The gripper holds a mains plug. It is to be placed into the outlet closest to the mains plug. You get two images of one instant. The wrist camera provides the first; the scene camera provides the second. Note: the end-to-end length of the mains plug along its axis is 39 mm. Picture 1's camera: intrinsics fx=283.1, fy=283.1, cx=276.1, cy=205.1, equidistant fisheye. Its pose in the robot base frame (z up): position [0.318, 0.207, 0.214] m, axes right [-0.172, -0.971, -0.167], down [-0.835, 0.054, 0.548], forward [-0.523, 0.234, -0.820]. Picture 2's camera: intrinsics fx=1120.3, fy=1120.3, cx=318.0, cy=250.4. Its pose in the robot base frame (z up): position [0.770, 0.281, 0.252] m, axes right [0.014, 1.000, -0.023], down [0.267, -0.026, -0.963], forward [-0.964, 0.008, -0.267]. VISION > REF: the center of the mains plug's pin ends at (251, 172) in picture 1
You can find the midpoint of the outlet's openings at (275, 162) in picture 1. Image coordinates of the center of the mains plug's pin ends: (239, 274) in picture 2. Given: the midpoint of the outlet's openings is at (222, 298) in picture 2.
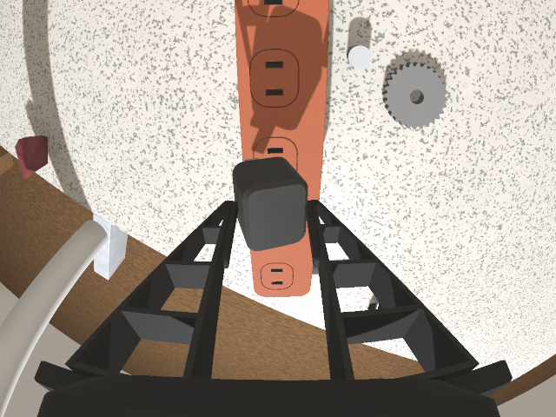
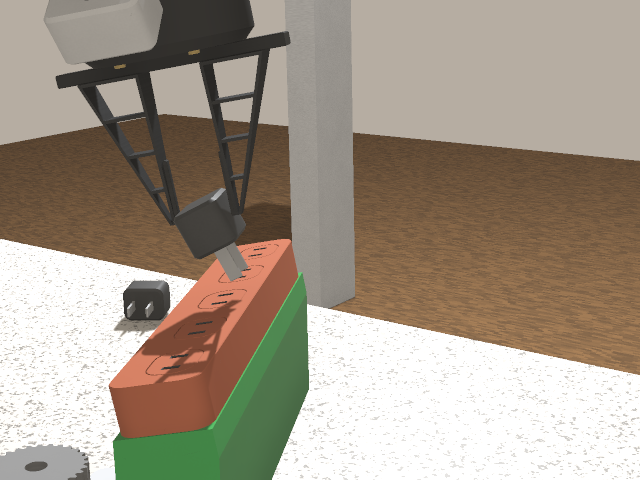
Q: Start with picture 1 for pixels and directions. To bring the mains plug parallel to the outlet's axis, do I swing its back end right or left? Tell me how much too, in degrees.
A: left, 17°

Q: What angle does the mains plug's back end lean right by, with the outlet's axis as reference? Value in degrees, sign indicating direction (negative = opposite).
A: +17

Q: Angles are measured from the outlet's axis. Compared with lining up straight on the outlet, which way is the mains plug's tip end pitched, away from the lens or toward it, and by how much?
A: Away from the lens, 3°

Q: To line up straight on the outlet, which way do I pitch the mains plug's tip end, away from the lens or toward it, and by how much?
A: Toward the lens, 3°

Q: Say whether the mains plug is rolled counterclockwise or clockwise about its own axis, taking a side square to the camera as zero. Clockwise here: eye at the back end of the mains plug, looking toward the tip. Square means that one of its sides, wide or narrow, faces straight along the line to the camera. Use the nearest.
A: clockwise

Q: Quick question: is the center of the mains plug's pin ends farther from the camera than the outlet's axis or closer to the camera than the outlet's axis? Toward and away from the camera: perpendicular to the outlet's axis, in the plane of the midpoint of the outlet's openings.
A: farther
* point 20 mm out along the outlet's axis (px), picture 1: (275, 182)
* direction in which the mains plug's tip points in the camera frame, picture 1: [-0.30, -0.51, 0.80]
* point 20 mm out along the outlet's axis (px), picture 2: (213, 258)
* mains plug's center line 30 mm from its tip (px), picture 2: (208, 219)
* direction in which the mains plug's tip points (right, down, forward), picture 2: [0.48, 0.86, 0.19]
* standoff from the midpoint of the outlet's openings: 10.5 mm
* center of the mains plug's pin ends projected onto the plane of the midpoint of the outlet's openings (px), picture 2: (244, 295)
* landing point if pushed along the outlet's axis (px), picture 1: (253, 163)
